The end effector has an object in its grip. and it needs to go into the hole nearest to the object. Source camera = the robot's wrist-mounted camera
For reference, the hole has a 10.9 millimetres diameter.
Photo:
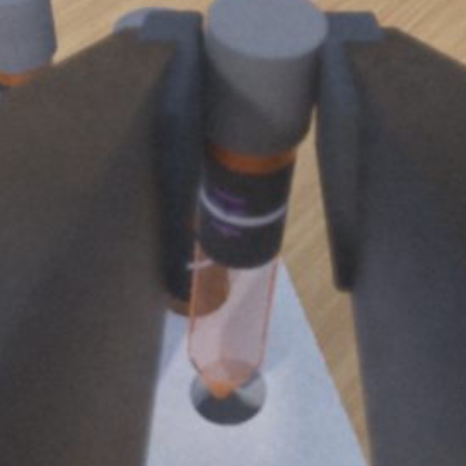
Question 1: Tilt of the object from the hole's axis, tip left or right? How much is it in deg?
5° left
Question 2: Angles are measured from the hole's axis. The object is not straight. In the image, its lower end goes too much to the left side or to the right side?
left
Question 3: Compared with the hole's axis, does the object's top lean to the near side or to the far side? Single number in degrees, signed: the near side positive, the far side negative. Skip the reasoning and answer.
0
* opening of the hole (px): (228, 391)
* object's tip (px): (220, 390)
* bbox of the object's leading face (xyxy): [211, 382, 229, 398]
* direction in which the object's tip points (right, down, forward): [-0.09, 0.78, 0.62]
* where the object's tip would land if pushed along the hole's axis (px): (220, 395)
